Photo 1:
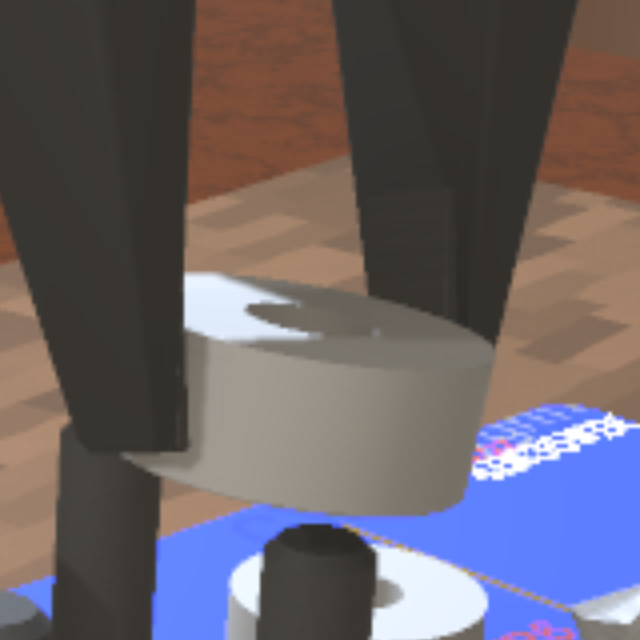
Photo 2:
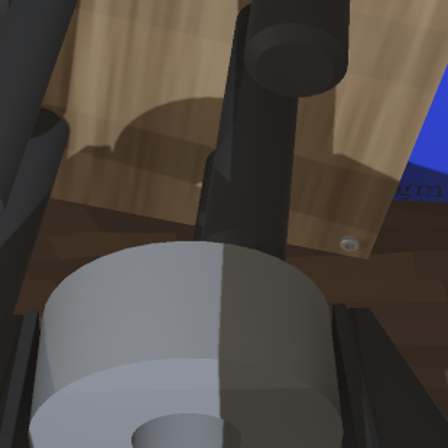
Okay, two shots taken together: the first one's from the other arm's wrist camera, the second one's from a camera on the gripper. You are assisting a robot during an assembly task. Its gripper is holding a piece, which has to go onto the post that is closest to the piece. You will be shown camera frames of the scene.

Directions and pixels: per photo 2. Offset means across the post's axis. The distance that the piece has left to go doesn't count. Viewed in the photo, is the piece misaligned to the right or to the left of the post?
Left

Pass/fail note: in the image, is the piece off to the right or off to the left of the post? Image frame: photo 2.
Off to the left

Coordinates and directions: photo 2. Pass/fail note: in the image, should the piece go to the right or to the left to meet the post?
To the right

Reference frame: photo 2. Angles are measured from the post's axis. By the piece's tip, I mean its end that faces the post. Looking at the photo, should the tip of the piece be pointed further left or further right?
It should be pointed further right.
